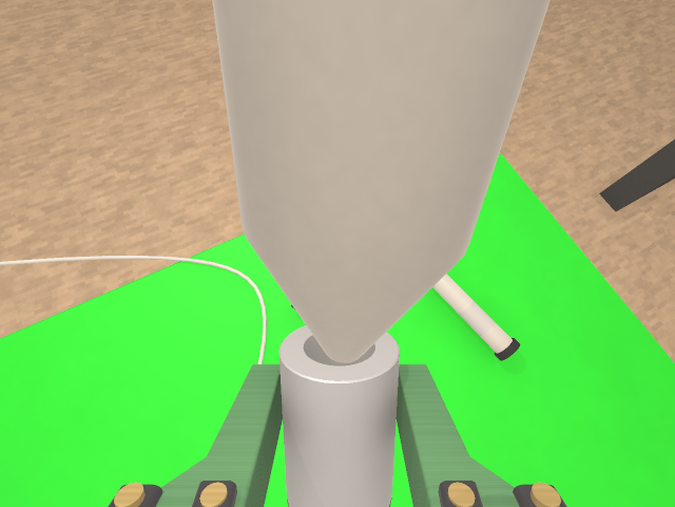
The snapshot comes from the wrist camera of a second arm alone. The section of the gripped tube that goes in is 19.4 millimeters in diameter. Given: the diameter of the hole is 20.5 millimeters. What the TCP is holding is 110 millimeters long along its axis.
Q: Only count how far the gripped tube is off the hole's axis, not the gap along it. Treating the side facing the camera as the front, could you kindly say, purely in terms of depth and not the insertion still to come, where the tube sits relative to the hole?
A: In front of it

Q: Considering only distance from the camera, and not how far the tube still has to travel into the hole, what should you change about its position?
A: Move it farther from the camera

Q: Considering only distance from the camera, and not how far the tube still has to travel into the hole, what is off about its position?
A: It is too close to the camera

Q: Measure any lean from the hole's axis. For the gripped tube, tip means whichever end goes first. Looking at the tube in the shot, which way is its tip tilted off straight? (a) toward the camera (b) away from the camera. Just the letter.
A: b

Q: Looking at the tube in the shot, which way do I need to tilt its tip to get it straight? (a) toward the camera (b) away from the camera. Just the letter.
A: a

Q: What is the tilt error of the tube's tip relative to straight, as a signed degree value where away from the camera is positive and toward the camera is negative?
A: +20°

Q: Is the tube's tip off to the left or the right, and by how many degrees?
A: The left, 3°

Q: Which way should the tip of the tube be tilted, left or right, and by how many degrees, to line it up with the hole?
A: Right, 3 degrees

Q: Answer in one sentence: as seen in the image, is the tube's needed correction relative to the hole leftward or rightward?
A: Its needed correction is leftward.
